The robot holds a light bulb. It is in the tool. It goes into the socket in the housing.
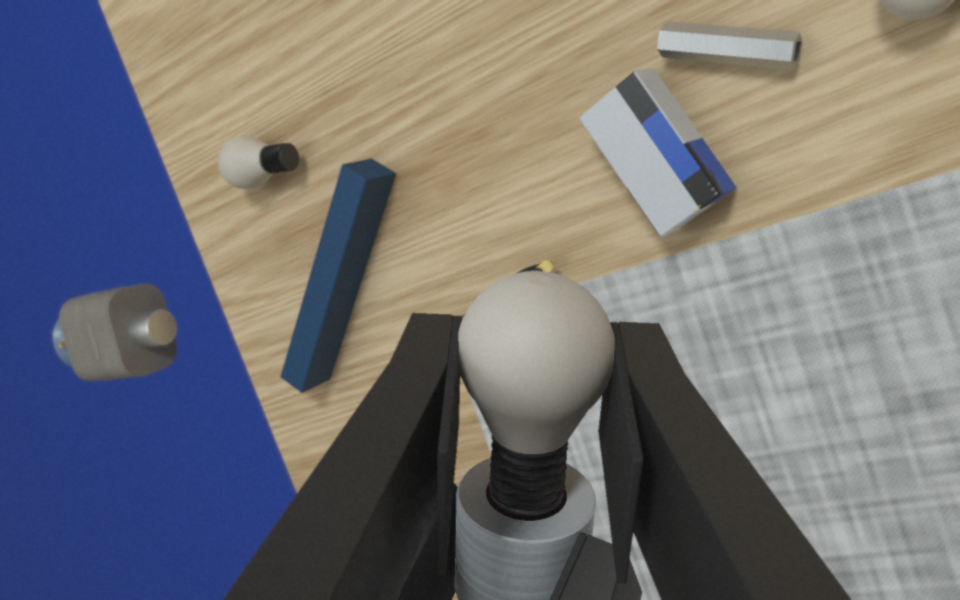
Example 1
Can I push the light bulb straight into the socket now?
Yes. It's lined up and straight, so slide it straight in.

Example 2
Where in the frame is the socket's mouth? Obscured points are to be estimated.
(526, 493)

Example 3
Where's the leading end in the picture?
(526, 492)

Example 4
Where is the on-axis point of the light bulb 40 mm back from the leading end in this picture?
(538, 299)

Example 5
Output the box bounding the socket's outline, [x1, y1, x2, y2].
[485, 468, 566, 520]

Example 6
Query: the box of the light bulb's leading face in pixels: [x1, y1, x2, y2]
[489, 469, 563, 517]

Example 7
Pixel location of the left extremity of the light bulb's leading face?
(489, 489)

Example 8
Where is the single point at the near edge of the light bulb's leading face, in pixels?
(524, 516)

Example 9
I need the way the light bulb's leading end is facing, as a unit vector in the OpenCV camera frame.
[-0.03, 0.88, 0.47]

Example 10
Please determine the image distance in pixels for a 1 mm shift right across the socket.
5.5

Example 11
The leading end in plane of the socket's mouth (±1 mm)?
yes

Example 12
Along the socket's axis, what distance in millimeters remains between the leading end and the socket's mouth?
0.3 mm

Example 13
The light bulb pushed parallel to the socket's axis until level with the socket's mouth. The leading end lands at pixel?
(526, 494)

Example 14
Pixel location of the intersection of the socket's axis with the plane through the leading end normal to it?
(526, 492)

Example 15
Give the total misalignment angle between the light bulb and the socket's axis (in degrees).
0 degrees
